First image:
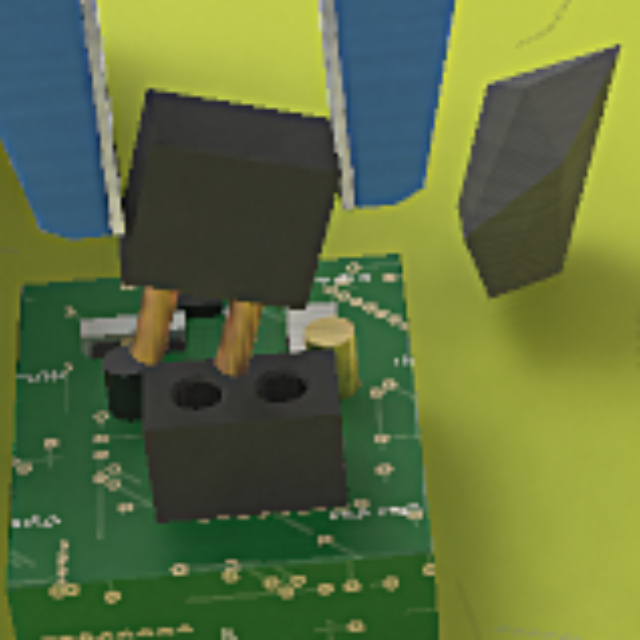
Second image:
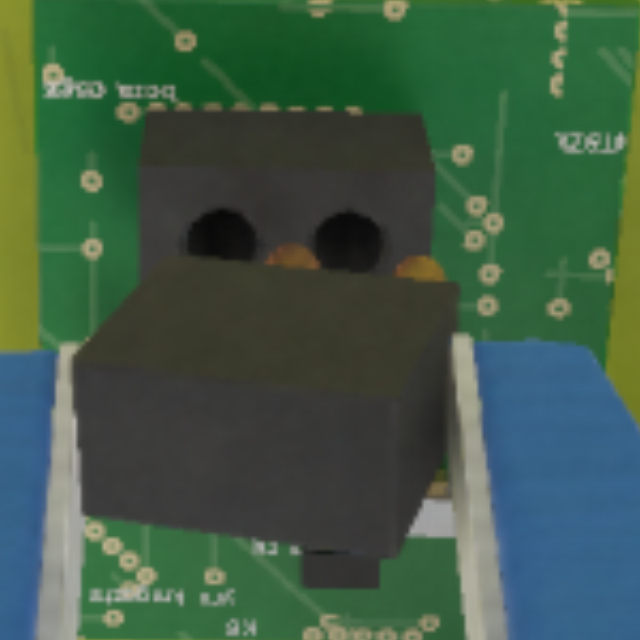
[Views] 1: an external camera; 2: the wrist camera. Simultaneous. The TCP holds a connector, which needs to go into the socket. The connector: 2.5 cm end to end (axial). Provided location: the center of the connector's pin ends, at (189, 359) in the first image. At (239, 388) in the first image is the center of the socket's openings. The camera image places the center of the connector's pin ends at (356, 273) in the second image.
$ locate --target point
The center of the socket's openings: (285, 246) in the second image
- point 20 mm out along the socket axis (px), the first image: (217, 207)
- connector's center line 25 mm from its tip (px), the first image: (244, 131)
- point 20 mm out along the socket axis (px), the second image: (291, 391)
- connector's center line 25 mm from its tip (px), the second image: (231, 459)
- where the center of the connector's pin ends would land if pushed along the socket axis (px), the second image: (353, 249)
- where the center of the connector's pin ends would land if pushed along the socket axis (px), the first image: (193, 391)
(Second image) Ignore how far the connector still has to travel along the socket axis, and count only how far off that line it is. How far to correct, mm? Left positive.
4.3 mm
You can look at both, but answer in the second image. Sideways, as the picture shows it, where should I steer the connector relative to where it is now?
Further left
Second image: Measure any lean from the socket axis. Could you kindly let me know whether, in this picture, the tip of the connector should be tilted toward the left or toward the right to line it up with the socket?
The tip should be tilted toward the left.
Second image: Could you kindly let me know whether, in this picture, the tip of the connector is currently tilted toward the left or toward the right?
The tip is tilted toward the right.
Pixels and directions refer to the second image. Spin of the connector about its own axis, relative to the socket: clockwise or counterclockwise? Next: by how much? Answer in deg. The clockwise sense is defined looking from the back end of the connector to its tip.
counterclockwise, 2.6 degrees
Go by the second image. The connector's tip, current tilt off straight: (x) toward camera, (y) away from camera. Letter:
y
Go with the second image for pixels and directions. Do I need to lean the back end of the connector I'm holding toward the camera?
No.
